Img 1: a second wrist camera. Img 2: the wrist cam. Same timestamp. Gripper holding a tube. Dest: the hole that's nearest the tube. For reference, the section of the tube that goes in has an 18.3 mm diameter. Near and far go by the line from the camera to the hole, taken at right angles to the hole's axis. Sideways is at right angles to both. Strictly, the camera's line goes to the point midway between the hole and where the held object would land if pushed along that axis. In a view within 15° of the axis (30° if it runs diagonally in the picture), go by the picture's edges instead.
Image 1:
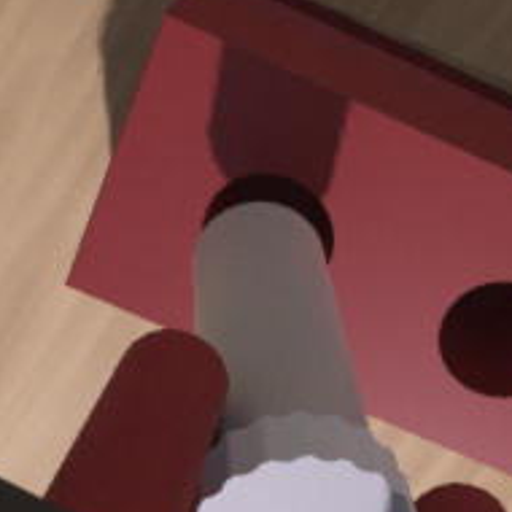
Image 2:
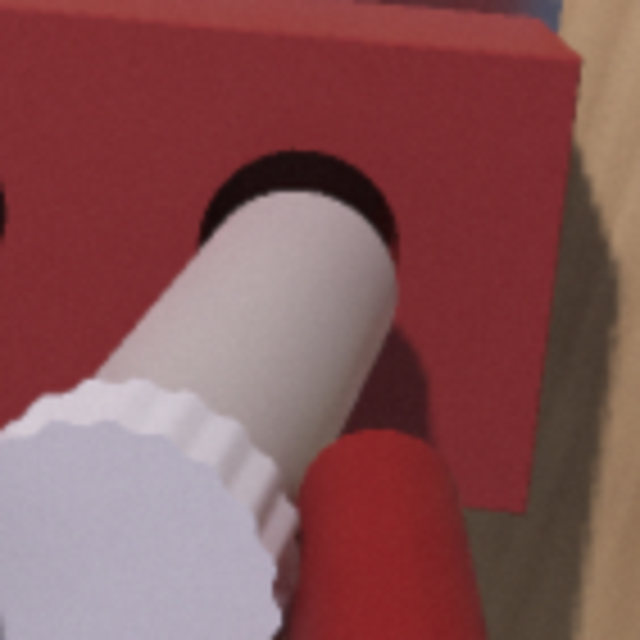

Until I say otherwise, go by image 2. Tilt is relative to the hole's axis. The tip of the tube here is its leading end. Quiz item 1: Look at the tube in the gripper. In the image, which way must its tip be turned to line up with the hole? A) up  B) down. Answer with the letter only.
B
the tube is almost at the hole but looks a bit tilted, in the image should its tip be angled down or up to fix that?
its tip should be angled down.
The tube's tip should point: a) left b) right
a
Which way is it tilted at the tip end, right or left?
right
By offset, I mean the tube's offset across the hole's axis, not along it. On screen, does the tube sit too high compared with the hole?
No
